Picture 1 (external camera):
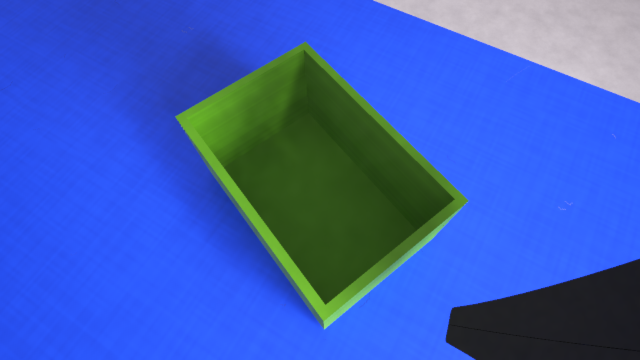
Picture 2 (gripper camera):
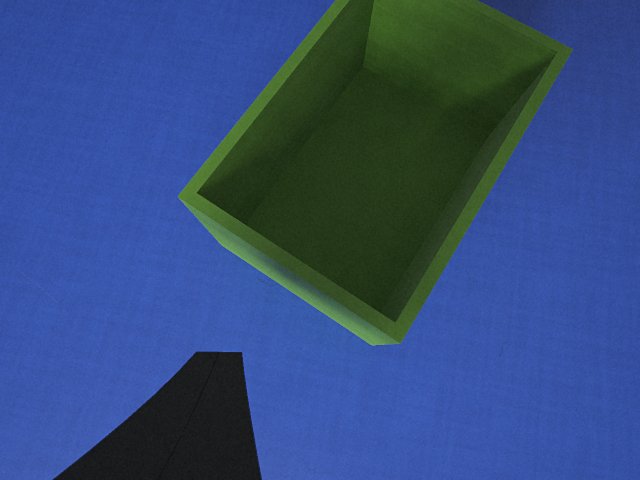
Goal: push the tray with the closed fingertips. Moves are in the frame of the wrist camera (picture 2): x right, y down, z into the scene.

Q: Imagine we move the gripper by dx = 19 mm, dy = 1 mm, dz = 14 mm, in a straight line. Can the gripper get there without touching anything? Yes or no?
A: Yes
